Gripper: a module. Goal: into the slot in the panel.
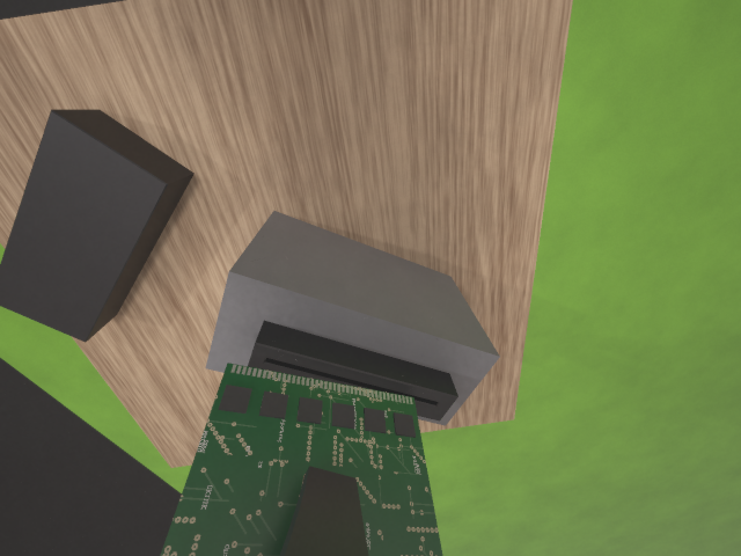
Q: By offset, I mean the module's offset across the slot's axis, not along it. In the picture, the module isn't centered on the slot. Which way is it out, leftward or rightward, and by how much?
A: Leftward, 12.9 mm
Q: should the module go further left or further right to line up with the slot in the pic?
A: further right
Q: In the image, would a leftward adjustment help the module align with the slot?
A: No
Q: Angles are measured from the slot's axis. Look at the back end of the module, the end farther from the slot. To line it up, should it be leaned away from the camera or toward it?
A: Toward it
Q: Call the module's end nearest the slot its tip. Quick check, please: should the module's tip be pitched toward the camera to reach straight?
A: No
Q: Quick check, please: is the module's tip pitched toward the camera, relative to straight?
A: Yes
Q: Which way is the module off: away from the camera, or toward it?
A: toward
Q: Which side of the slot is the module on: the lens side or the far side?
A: the lens side
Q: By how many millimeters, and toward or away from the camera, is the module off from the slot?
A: 6.4 mm toward the camera.
